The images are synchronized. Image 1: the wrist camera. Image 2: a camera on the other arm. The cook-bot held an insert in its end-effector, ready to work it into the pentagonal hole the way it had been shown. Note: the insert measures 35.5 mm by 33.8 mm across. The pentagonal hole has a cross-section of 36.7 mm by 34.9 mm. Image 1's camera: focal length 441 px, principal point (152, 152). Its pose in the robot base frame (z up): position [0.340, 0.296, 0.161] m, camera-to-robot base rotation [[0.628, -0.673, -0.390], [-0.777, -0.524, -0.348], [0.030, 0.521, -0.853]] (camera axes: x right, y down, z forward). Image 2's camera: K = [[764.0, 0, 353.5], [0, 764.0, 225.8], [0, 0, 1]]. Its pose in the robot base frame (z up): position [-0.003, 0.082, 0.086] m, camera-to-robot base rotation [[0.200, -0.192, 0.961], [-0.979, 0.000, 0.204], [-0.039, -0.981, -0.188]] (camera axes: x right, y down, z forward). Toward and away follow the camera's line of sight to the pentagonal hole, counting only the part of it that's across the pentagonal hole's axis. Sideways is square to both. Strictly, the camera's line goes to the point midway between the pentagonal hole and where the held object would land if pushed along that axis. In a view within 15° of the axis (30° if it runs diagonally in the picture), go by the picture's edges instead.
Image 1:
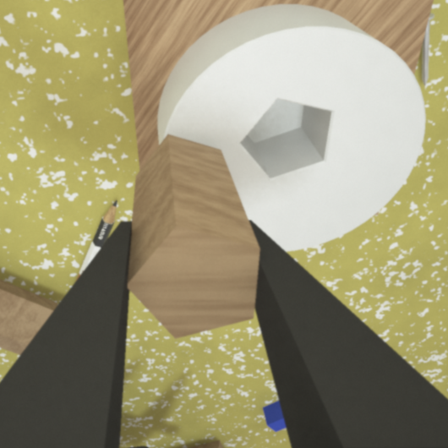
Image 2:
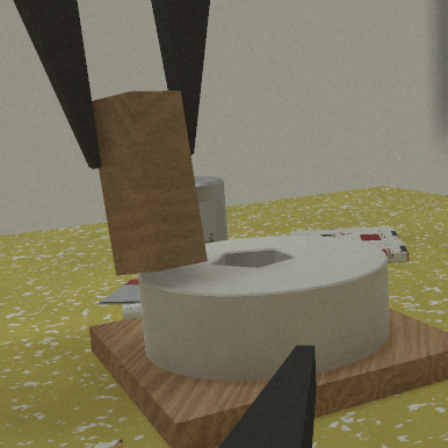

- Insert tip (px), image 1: (182, 175)
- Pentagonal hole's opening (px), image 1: (289, 140)
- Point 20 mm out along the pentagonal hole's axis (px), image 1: (305, 168)
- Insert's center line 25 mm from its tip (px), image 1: (186, 205)
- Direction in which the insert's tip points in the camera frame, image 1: [0.00, -0.37, 0.93]
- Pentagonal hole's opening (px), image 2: (253, 257)
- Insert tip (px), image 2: (163, 267)
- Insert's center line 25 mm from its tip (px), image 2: (153, 205)
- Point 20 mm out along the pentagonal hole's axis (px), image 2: (250, 212)
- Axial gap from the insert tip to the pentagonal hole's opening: 4.5 mm
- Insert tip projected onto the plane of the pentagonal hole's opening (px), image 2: (164, 278)
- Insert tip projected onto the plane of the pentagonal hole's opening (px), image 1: (181, 169)
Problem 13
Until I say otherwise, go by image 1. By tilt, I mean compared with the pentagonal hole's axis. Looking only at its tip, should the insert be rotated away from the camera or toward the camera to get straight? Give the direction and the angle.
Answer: Toward the camera, 10°
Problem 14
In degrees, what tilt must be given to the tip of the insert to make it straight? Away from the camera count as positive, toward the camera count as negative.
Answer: -10°
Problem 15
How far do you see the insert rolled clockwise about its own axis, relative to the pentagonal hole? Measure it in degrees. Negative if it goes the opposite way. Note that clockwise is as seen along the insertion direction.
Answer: 3
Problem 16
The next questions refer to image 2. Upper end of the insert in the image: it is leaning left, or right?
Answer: left
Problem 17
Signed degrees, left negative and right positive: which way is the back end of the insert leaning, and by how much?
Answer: -5°
